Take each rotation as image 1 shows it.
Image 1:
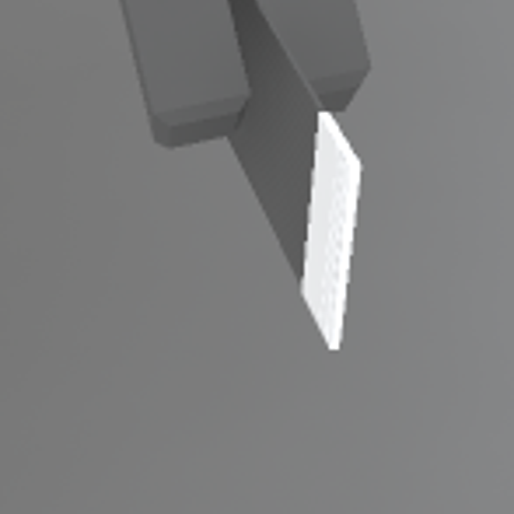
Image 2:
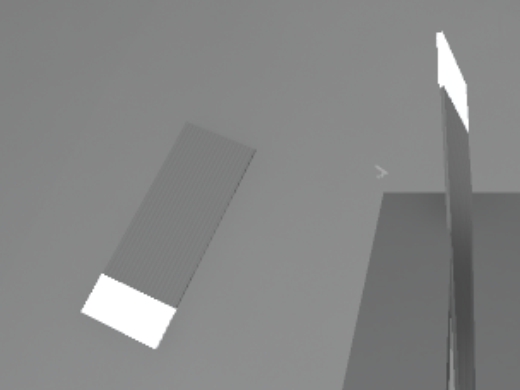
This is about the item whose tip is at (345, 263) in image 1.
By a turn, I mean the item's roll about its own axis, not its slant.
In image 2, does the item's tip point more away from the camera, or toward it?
away

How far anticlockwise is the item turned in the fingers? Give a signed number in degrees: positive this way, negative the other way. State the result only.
-10

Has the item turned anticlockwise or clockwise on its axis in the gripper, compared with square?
clockwise

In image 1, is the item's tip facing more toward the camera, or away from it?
toward
